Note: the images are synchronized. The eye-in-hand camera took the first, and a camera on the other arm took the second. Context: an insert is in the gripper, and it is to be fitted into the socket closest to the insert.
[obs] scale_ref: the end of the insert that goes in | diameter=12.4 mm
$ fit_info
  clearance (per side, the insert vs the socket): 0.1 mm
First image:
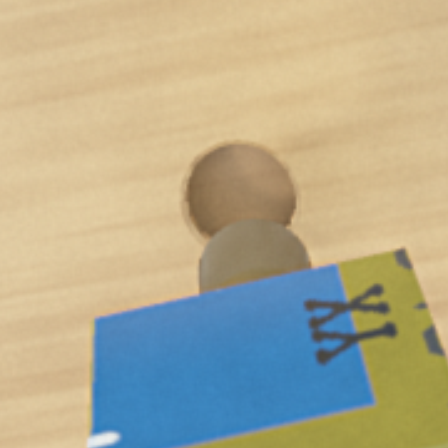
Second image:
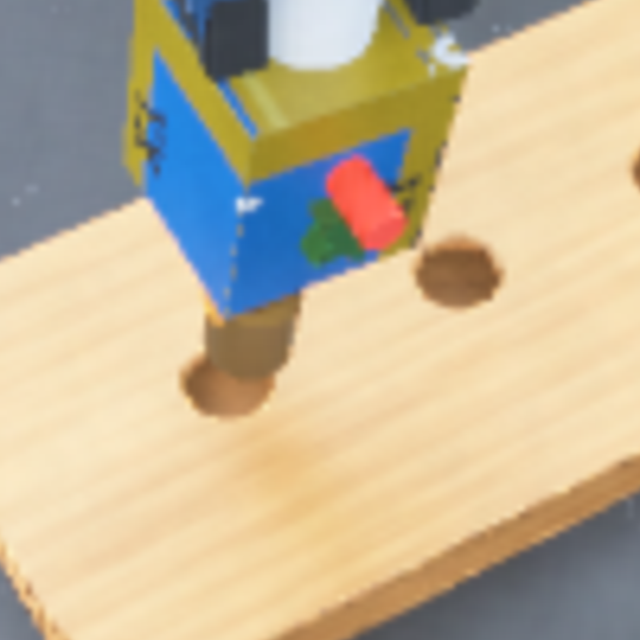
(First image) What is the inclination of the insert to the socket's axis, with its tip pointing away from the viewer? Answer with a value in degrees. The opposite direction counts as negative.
-1
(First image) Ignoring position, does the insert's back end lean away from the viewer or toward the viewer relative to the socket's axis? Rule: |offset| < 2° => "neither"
neither
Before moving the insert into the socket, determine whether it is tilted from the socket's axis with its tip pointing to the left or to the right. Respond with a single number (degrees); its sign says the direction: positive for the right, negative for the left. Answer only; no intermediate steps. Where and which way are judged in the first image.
-8
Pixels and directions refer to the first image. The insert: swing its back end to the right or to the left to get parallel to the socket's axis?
Left
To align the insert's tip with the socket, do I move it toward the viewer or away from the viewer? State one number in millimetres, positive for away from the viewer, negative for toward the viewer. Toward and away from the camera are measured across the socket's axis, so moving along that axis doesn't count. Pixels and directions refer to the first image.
-3
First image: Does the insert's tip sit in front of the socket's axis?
No
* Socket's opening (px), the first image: [240, 202]
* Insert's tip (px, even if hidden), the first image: [254, 271]
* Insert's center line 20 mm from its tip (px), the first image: [270, 362]
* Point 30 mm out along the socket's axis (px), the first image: [218, 312]
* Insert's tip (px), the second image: [246, 345]
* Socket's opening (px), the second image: [227, 379]
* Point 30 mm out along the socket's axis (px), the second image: [216, 239]
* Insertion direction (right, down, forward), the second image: [-0.02, 0.39, 0.92]
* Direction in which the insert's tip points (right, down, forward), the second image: [-0.17, 0.38, 0.91]
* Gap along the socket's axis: 11 mm
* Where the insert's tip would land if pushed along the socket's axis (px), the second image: [250, 394]
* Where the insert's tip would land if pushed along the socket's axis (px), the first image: [260, 232]
